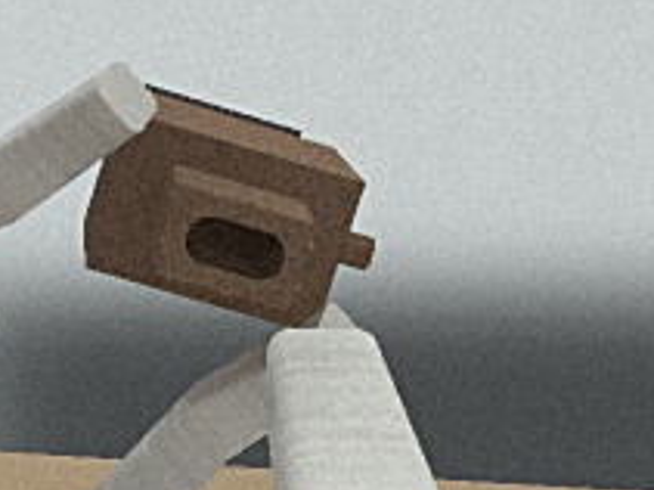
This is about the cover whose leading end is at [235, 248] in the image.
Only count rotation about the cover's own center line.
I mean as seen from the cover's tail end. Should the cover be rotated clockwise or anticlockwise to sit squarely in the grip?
Anticlockwise
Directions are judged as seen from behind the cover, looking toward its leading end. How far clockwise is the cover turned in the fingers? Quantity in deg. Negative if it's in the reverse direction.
+31
